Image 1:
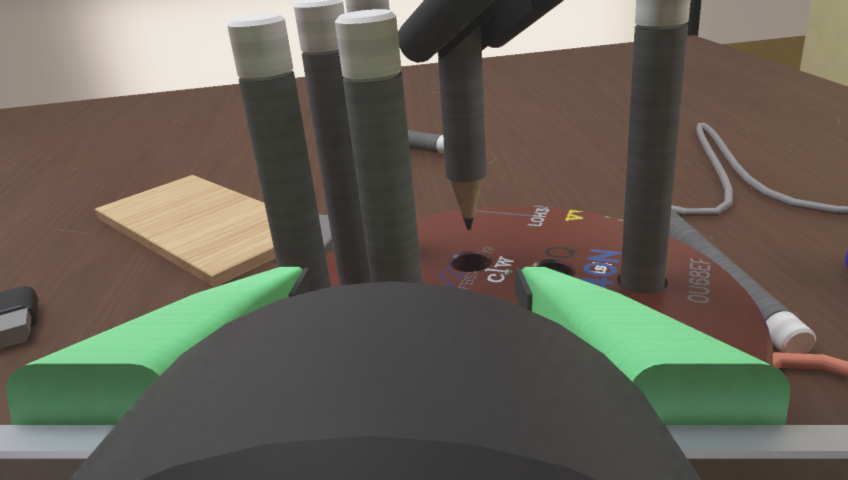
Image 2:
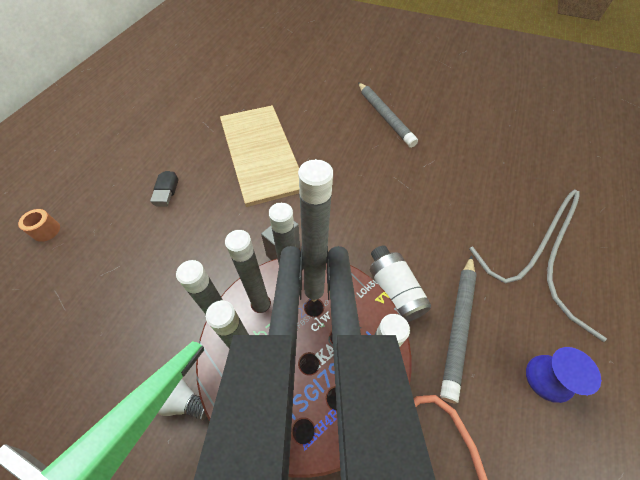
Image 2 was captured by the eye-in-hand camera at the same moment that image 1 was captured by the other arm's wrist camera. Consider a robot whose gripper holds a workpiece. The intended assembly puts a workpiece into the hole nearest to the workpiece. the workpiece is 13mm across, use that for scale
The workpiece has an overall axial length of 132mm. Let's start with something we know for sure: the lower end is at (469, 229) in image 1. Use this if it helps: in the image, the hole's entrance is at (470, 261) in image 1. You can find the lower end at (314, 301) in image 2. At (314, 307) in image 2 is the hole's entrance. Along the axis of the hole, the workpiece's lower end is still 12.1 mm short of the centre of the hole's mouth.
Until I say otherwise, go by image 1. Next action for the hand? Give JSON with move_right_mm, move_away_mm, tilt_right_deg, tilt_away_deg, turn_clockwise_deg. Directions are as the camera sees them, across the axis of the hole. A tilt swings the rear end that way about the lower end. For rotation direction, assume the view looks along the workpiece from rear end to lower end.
{"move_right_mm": 0.0, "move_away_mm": 0.1, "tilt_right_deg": 0, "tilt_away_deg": 0, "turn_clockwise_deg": 0}
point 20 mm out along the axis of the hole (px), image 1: (467, 207)
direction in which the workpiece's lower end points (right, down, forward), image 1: [0.08, 0.90, 0.44]
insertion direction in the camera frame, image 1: [0.08, 0.89, 0.44]
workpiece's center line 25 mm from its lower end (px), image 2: (314, 286)
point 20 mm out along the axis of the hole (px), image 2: (314, 296)
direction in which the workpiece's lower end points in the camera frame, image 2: [-0.01, 0.53, 0.85]
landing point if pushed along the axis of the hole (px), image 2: (314, 307)
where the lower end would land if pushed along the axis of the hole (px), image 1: (470, 261)
